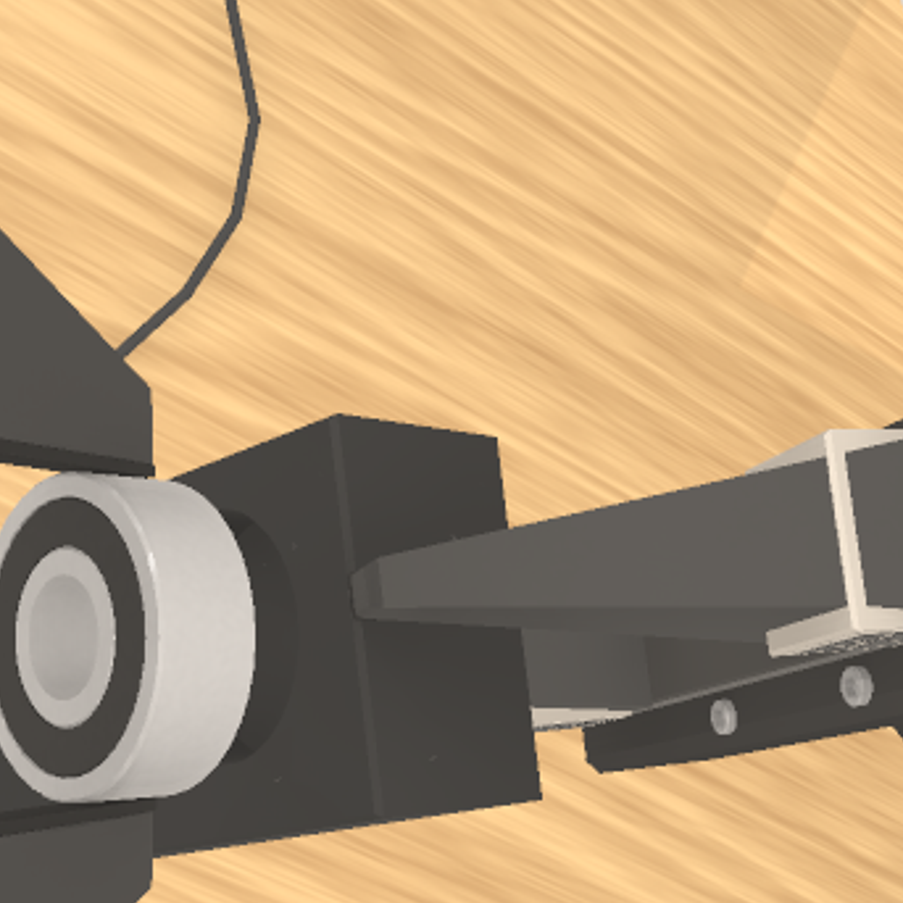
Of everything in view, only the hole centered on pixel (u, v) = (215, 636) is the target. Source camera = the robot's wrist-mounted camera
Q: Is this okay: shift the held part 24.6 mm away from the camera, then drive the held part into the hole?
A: Yes. It's already straight, so go ahead.
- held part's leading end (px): [156, 638]
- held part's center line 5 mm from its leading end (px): [101, 637]
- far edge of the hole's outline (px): [139, 636]
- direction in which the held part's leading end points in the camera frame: [0.59, 0.00, 0.81]
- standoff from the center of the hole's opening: 23.3 mm
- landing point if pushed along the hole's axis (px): [372, 638]
